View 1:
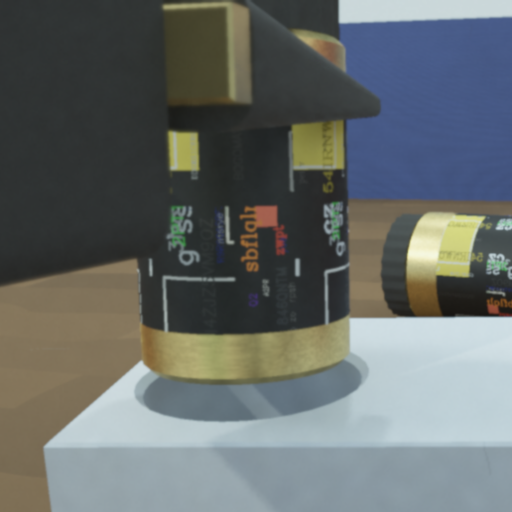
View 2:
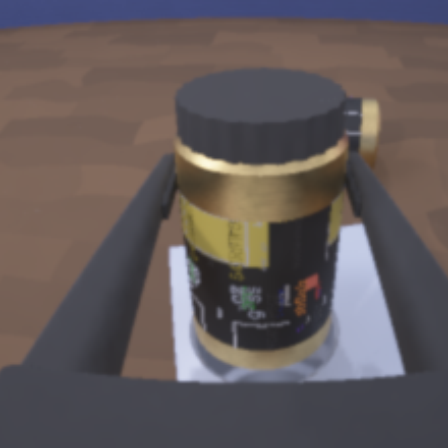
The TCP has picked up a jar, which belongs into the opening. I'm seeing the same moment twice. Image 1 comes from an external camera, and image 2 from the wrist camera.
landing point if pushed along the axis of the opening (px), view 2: (262, 328)
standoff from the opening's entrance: 5 mm
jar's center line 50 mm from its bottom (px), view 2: (261, 217)
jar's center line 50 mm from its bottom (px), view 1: (243, 170)
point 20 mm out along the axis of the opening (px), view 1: (249, 303)
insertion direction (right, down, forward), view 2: [0.01, 0.87, 0.50]
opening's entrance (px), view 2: (264, 326)
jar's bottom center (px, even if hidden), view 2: (262, 321)

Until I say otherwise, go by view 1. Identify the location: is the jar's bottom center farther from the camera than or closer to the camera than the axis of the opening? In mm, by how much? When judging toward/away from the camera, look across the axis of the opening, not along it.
0 mm

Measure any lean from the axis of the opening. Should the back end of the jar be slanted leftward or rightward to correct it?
It should be slanted leftward.

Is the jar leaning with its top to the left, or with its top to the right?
Top to the right
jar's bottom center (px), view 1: (249, 360)
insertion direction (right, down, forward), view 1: [0.02, 0.98, 0.21]
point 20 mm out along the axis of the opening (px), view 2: (264, 294)

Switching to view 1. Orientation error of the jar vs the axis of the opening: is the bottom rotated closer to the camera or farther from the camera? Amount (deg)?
closer, 5 degrees
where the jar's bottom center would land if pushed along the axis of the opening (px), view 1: (250, 377)
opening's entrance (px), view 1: (254, 376)

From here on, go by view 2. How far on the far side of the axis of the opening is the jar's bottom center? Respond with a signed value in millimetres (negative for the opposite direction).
-1

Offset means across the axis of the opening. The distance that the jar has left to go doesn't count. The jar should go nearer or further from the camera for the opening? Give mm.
Further, 1 mm.
